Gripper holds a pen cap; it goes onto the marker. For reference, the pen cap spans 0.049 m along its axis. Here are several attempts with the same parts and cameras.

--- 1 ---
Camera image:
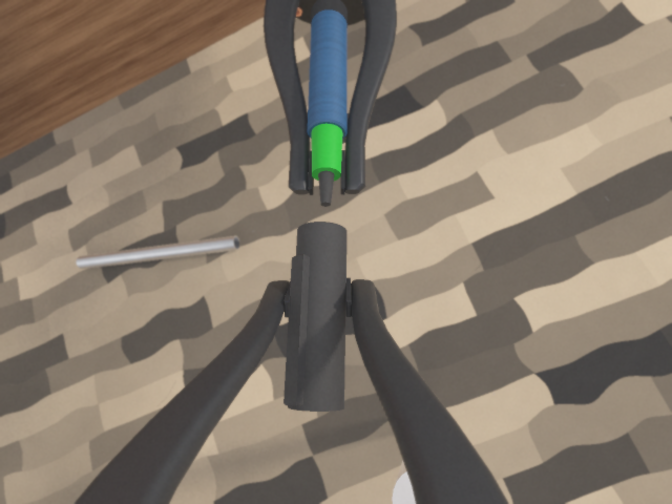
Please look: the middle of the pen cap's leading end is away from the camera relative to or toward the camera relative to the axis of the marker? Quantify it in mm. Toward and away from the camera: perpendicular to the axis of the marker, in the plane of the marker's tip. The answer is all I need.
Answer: Toward, 5.7 mm
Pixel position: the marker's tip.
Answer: [325, 204]

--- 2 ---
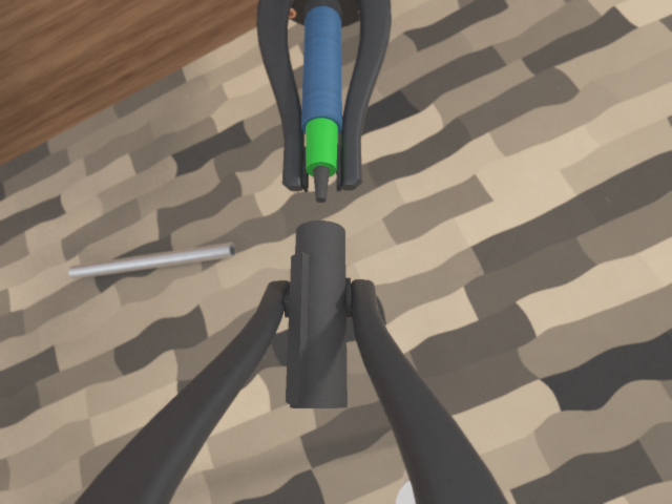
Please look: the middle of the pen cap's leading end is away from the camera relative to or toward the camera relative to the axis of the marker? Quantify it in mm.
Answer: 0.0 mm
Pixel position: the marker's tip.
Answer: [320, 200]

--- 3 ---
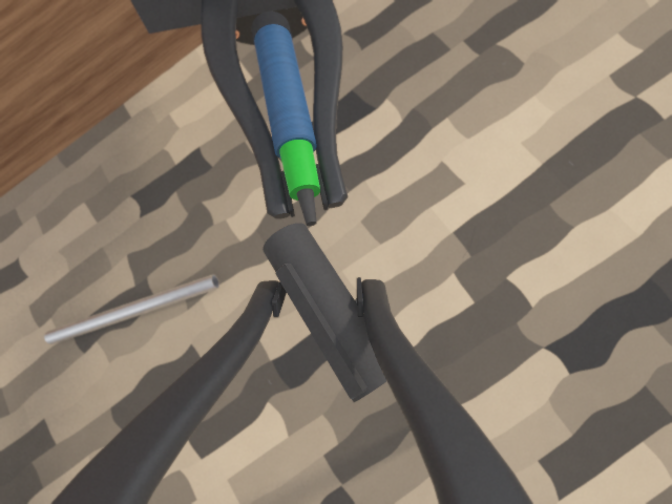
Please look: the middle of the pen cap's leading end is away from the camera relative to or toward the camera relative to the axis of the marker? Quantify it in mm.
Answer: Away, 1.0 mm
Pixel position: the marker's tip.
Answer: [311, 223]
